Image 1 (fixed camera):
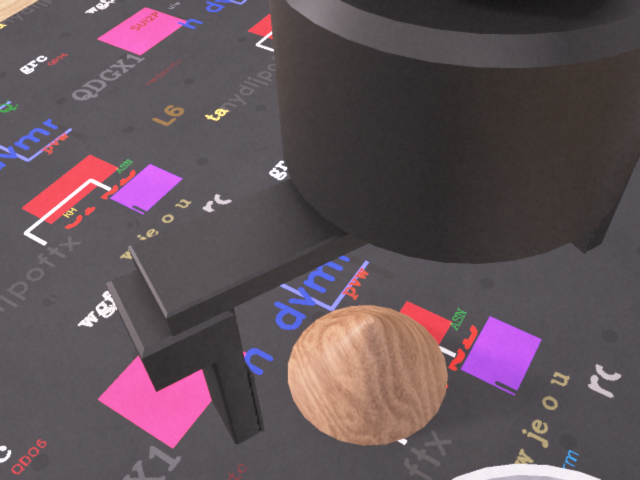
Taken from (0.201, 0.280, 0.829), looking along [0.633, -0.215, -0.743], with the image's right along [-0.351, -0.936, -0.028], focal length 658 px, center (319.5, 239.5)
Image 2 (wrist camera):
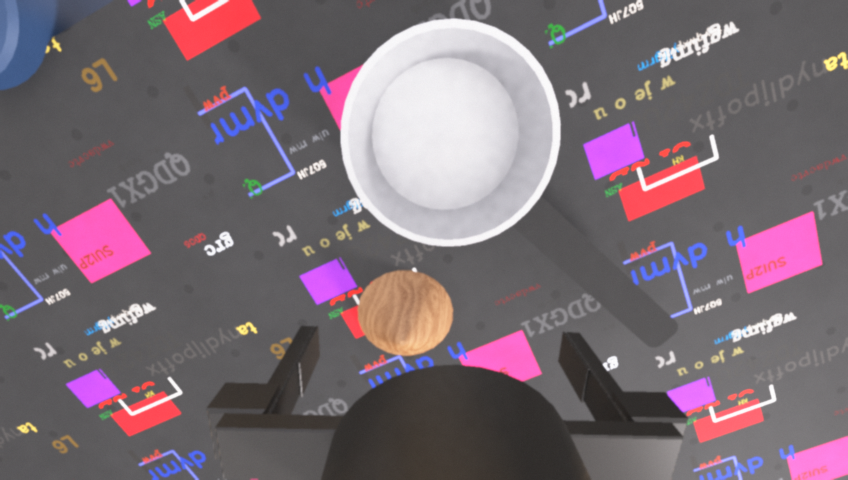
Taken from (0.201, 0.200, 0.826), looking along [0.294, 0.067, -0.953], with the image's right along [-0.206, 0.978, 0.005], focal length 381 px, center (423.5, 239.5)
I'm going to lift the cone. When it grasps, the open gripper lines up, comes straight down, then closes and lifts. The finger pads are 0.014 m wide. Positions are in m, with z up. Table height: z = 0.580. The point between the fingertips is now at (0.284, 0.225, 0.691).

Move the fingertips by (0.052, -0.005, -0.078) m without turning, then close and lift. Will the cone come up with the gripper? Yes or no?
No

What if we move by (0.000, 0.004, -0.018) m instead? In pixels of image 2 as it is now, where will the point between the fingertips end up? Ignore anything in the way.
(447, 322)

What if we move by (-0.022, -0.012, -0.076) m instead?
(421, 234)

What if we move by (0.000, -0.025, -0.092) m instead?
(395, 255)

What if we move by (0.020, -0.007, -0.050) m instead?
(414, 321)

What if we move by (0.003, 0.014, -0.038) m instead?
(461, 310)

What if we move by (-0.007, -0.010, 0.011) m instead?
(419, 340)

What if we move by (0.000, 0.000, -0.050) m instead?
(435, 290)
